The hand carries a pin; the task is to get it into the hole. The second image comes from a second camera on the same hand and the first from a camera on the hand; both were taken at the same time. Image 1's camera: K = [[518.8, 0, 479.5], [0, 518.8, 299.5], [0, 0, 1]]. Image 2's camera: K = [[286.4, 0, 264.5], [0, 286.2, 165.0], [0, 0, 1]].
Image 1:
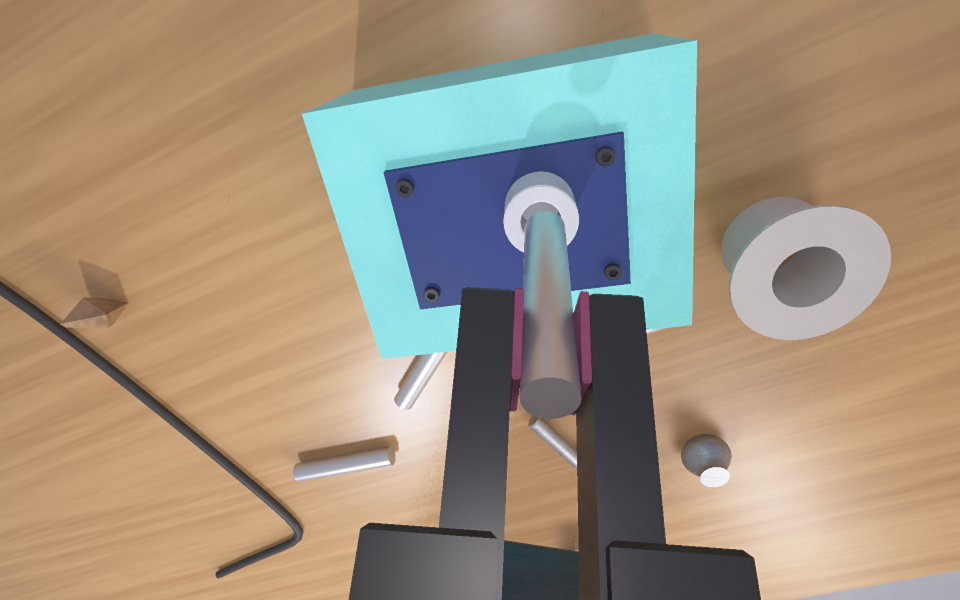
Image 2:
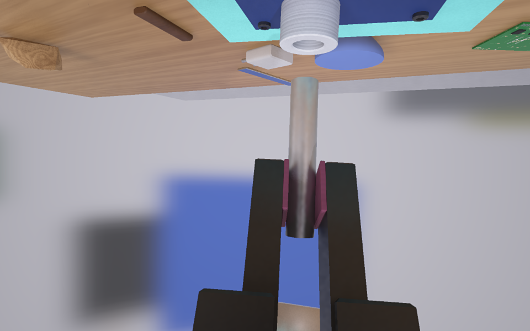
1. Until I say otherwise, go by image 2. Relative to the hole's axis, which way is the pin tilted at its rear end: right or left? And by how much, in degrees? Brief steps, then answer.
Tip at (304,81)
50 mm back along its center line: (300,215)
If it were straight, that would be at (297,212)
The difference has a component of 3.0 px right
At about 2.68 px/mm, that's 3.0 / 2.68 = 1.1 mm
Its rear end leans asin(1.1 / 50) = 1° that way, so its tip points left
Final answer: 1° right
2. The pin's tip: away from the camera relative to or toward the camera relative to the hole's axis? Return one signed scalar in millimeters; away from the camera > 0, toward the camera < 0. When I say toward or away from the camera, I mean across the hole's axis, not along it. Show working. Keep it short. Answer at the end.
Image 2: tip at (304,81), hole at (308,46)
Image 1: tip at (544,229), hole at (541,222)
Let g be the gap along the axis, d the offset away from image 2's camera, and s the offset to the right in image 2
s ≈ -0.6 mm
In image 2 it looks 12.4 mm out along the axis: 0.95 g + 0.32 d = 12.4
In image 1 it looks 1.9 mm out along the axis: 0.35 g - 0.93 d - 0.09 s = 1.9
Solving: g = 12.2 mm, d = 2.6 mm
Final answer: 2.6
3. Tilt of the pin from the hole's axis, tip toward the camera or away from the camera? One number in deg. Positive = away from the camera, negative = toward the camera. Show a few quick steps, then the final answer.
Tip at (304,81)
50 mm back along its center line: (300,215)
If it were straight, that would be at (297,212)
The difference has a component of 4.5 px toward the camera
At about 0.62 px/mm, that's 4.5 / 0.62 = 7.3 mm
Its rear end leans asin(7.3 / 50) = 8° that way, so its tip points away from the camera
Final answer: 8
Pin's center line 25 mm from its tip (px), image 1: (546,286)
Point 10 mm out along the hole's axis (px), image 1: (542,235)
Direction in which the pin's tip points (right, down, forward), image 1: [0.08, -0.61, 0.79]
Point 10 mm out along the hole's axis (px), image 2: (306,74)
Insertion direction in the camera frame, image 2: [0.05, -1.00, -0.07]
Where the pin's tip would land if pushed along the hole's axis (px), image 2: (306,48)
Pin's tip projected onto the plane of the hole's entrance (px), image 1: (543,213)
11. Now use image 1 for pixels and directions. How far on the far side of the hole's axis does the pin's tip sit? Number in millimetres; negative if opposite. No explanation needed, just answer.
-2.6
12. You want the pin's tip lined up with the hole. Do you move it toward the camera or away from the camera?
Away
